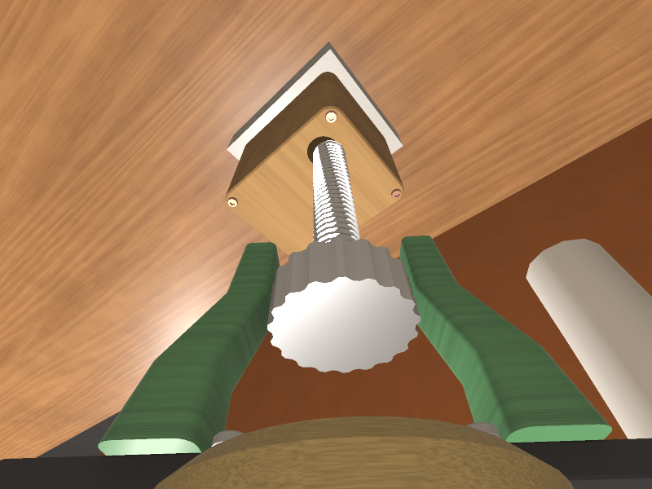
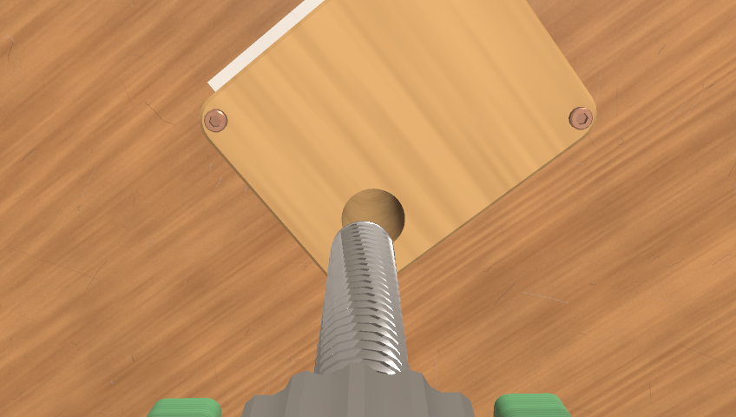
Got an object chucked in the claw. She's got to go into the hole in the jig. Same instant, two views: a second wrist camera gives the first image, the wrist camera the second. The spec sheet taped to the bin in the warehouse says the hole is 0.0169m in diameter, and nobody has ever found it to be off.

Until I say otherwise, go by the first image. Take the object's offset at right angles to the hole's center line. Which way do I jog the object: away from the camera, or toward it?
away
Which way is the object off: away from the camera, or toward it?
toward
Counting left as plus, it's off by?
-2.9 mm
